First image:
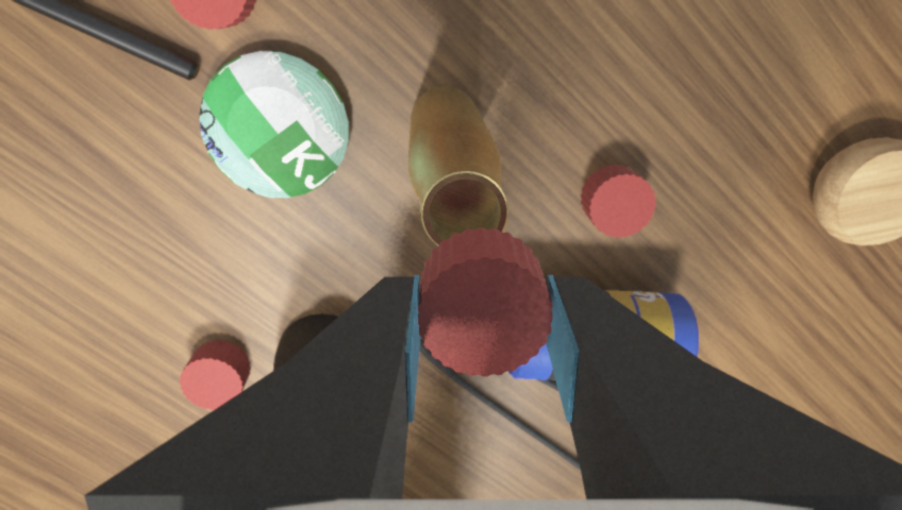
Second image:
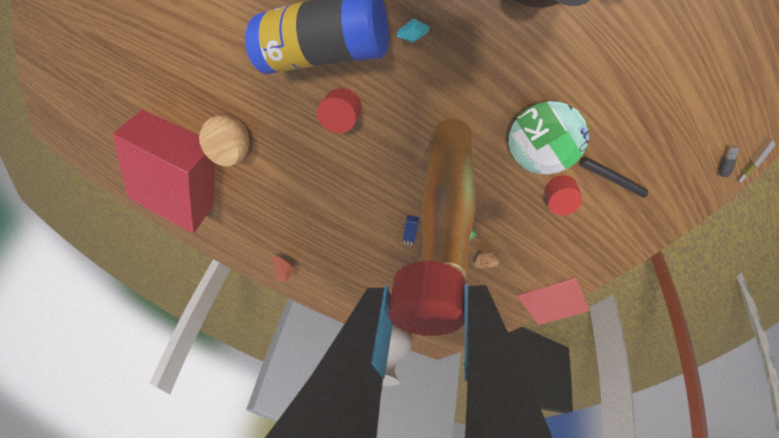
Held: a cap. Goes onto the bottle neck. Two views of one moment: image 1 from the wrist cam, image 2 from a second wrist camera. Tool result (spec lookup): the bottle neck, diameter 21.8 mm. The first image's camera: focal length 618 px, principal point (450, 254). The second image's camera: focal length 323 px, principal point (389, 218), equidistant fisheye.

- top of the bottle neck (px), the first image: (464, 214)
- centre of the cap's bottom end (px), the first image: (481, 284)
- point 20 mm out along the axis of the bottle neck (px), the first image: (471, 243)
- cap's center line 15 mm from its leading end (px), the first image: (484, 315)
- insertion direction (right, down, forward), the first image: [-0.05, -0.39, 0.92]
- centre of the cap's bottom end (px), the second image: (429, 283)
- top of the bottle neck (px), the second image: (442, 276)
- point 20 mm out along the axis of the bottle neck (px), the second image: (438, 315)
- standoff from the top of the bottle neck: 12.7 mm
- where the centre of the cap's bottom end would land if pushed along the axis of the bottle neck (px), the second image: (432, 258)
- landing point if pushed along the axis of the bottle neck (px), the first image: (476, 263)
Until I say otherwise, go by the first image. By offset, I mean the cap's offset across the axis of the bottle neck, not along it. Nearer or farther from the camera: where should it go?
nearer
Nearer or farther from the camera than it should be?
farther
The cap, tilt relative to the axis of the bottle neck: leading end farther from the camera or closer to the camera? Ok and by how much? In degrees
0 deg
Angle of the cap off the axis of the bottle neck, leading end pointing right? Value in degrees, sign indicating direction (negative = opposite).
3
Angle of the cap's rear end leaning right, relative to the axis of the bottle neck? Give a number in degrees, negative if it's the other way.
-3
